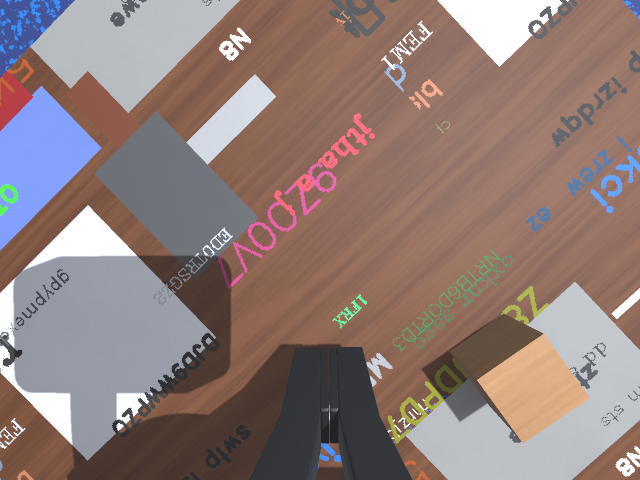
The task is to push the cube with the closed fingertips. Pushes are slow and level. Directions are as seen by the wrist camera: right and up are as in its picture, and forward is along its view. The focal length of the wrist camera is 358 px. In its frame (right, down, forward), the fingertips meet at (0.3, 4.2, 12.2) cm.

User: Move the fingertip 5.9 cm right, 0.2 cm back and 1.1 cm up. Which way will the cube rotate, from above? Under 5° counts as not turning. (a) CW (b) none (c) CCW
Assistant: a

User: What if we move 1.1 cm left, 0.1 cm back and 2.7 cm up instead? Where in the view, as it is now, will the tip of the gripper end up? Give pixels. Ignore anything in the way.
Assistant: (295, 282)
